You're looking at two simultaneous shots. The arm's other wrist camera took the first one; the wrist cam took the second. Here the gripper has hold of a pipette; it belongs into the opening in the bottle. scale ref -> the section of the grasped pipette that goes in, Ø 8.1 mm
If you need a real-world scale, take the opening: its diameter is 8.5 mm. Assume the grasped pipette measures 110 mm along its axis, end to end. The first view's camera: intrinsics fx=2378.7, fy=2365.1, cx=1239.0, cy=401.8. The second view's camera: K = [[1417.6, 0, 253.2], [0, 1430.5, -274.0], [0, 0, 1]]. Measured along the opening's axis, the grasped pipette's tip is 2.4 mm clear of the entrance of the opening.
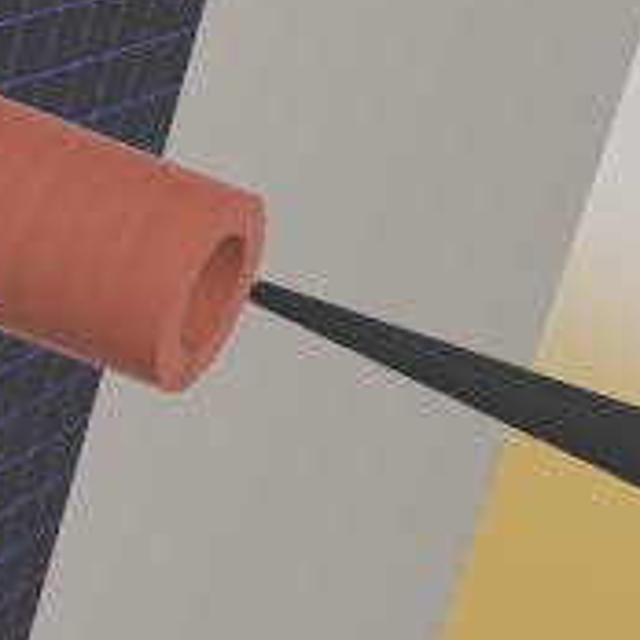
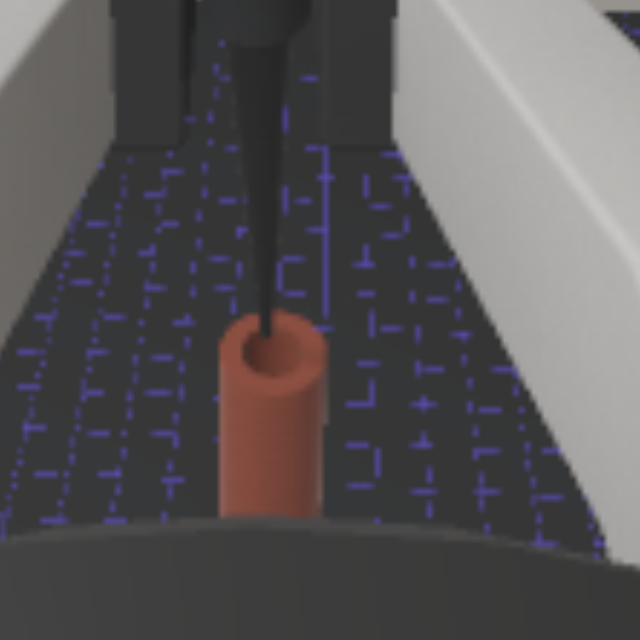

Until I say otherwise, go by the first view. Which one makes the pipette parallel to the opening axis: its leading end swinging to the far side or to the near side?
Near side
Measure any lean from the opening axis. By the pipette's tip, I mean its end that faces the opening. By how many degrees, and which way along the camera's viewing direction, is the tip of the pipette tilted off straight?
8° away from the camera
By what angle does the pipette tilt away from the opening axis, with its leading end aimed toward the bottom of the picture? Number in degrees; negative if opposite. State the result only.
-1
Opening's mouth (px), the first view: (213, 293)
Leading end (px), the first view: (255, 291)
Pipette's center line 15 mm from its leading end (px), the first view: (463, 375)
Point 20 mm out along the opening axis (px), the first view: (504, 402)
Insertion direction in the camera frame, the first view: [-0.93, -0.36, -0.09]
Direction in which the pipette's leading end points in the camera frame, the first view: [-0.93, -0.37, 0.04]
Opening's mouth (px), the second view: (273, 351)
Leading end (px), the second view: (266, 334)
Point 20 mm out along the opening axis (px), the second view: (275, 230)
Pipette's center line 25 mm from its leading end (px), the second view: (262, 198)
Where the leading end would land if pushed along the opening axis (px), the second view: (266, 348)
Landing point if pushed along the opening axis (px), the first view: (220, 277)
